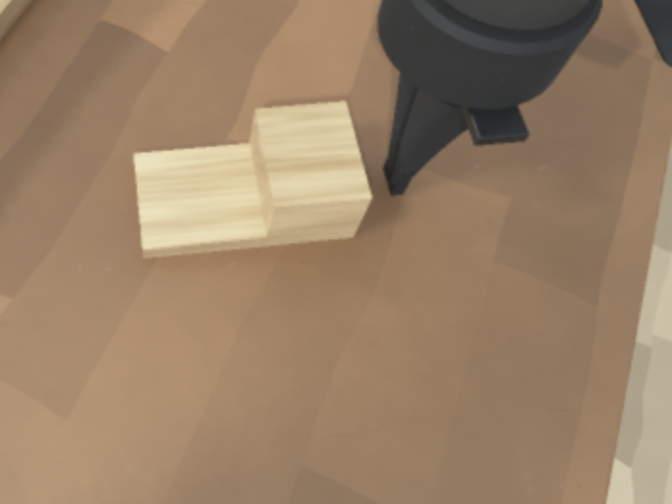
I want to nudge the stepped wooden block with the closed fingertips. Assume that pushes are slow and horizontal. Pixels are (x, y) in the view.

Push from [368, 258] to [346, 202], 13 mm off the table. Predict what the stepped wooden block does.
It slides, and turns counterclockwise by about 15° (seen from above).
